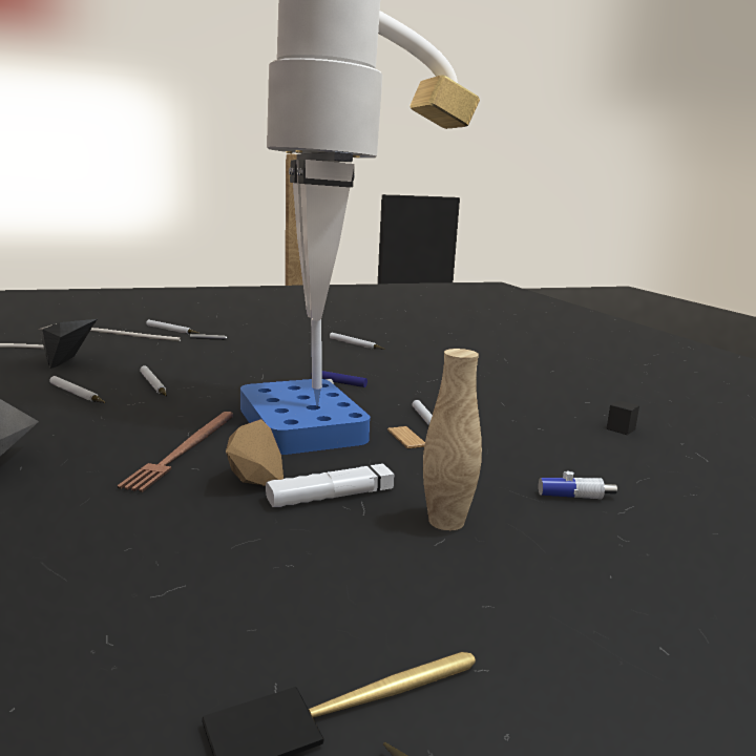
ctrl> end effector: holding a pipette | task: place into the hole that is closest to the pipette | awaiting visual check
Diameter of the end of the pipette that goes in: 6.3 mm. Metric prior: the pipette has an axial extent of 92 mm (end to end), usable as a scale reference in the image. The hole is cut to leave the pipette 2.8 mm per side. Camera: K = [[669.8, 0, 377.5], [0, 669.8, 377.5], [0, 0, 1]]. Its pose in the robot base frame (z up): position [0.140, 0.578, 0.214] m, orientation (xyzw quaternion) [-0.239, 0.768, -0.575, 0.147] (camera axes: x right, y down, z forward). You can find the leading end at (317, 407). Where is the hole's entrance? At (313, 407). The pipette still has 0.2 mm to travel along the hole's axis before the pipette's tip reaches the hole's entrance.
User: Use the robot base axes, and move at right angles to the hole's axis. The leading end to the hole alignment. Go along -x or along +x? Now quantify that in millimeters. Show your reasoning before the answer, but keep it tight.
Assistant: Move right ≈ -3.5 mm, along [-0.80, -0.60, 0.00]
Move farther from the camera ≈ -0.7 mm, along [0.60, -0.80, 0.00]
x: -3.5 × -0.8 + -0.7 × 0.6 = 2.4 mm
Answer: 2.4 mm +x
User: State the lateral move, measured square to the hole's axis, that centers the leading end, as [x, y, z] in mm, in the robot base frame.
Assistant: [2.4, 2.7, 0.0]
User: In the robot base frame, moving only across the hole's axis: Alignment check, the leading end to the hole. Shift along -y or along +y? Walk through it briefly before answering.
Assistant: Move right ≈ -3.5 mm, along [-0.80, -0.60, 0.00]
Move farther from the camera ≈ -0.7 mm, along [0.60, -0.80, 0.00]
y: -3.5 × -0.6 + -0.7 × -0.8 = 2.7 mm
Answer: +y
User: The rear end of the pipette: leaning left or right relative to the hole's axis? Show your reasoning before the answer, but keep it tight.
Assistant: Leading end at (317, 407)
50 mm back along its center line: (316, 350)
If it were straight, that would be at (318, 350)
The difference has a component of 2.1 px left
At about 1.22 px/mm, that's 2.1 / 1.22 = 1.7 mm
Its rear end leans asin(1.7 / 50) = 2° that way, so its leading end points right
Answer: Left
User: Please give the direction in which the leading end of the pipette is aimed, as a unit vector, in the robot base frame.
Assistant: [-0.02, -0.04, -1.00]
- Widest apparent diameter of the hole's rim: 14 px
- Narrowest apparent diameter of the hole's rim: 5 px
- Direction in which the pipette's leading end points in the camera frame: [-0.02, 0.95, 0.32]
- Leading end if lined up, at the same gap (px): (313, 407)
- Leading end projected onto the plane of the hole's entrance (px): (317, 407)
